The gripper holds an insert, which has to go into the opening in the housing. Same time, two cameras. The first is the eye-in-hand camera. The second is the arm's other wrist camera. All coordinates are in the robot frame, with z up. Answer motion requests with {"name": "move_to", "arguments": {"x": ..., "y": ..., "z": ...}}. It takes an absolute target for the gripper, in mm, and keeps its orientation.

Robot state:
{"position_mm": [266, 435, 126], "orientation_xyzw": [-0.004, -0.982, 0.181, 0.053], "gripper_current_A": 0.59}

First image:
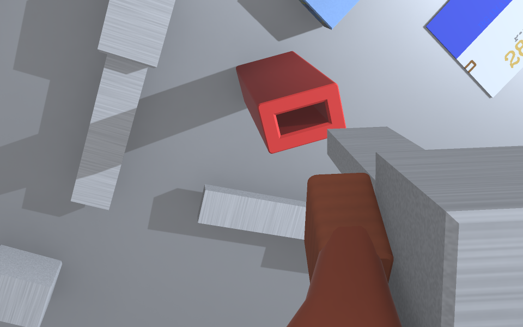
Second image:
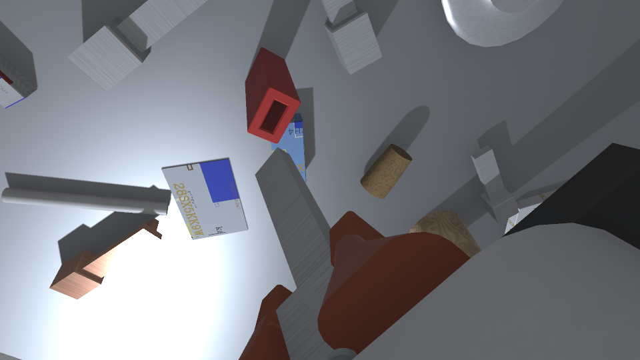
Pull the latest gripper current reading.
0.59 A
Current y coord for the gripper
435
